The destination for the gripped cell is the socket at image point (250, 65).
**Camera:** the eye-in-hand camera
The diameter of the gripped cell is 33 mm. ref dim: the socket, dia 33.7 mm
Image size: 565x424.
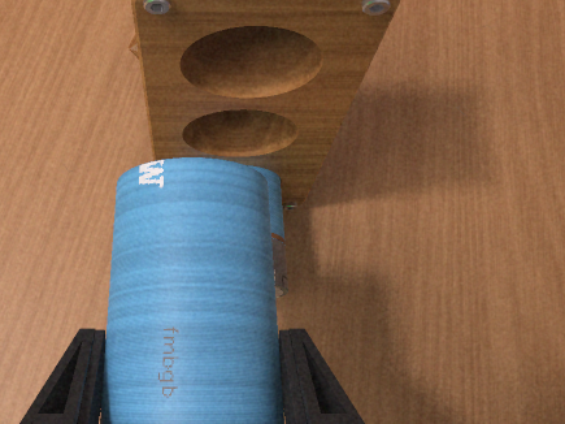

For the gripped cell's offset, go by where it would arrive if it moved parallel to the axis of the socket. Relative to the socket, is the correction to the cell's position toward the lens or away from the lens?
Toward the lens

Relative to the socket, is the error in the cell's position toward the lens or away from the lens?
Away from the lens

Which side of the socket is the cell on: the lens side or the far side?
the far side

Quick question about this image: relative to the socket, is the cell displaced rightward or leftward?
It's displaced leftward.
